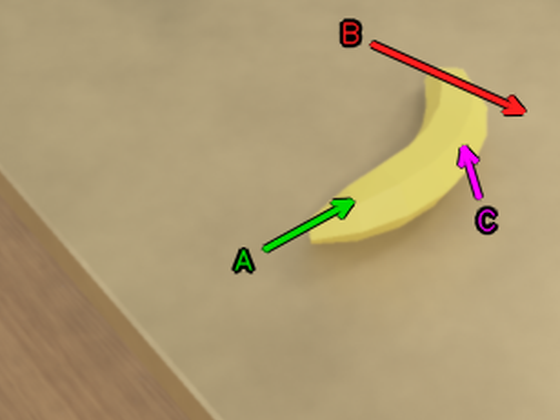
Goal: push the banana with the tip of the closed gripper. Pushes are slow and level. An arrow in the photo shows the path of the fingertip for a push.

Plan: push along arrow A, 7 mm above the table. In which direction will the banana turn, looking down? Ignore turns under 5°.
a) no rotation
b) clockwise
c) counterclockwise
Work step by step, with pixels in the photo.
The push goes from (266, 248) to (350, 202).
In the photo, it goes mostly right.
The center of mass is at (426, 151). Projected to the push's height, it's at (426, 160).
The push's line passes through the center of mass.
Pushing right, through the center of mass, slides it with almost no turn.
Answer: a
